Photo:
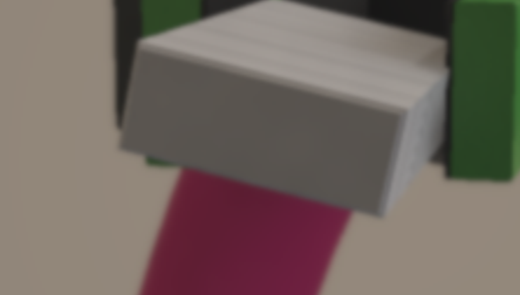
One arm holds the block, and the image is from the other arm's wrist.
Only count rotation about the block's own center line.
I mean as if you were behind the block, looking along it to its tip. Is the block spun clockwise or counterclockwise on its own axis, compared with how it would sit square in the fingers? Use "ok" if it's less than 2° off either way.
Counterclockwise
